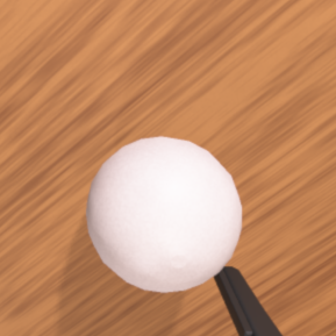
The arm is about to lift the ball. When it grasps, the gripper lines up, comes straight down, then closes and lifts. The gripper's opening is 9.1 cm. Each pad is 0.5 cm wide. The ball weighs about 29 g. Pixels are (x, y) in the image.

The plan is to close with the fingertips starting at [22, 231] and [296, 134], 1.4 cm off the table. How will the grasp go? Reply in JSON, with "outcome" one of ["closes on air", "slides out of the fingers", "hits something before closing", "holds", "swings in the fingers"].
{"outcome": "holds"}
